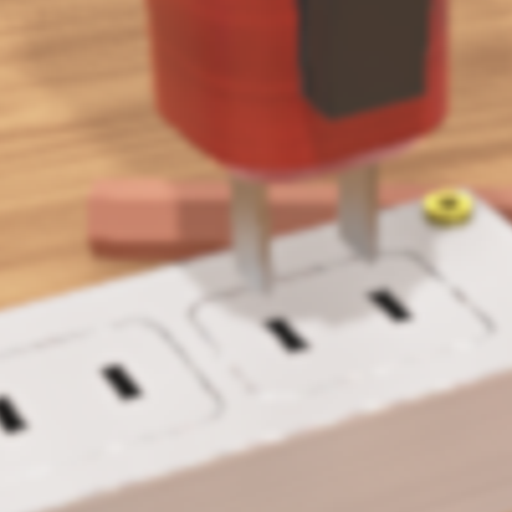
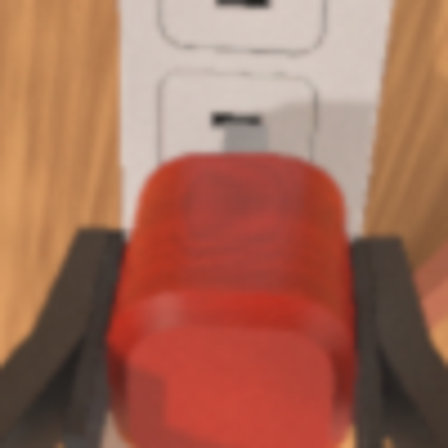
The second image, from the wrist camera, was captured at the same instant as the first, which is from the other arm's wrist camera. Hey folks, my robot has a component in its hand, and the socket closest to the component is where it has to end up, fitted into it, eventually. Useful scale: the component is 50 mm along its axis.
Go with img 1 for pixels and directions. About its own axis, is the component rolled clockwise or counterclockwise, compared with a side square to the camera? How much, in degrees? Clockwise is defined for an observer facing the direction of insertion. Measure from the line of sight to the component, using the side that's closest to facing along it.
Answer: Counterclockwise, 27°

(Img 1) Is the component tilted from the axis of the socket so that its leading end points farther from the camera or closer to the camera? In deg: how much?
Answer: 0°

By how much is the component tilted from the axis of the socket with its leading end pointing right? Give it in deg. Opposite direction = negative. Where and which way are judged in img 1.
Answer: 0

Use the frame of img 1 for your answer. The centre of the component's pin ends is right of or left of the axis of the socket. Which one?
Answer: Left

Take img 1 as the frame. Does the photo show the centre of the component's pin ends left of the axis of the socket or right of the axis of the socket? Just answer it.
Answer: Left
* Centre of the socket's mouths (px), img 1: [338, 320]
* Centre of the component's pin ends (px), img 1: [307, 267]
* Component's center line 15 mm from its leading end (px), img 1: [301, 139]
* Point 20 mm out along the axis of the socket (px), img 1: [333, 153]
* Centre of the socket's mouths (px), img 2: [234, 158]
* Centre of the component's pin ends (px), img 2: [246, 166]
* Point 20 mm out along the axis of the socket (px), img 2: [228, 234]
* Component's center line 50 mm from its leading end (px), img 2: [229, 405]
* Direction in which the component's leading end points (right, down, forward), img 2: [0.04, -0.59, 0.81]
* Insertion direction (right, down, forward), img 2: [0.04, -0.59, 0.81]
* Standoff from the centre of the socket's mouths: 6.5 mm
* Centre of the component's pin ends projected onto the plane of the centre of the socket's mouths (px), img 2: [247, 143]
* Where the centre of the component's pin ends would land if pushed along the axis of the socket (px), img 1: [309, 319]
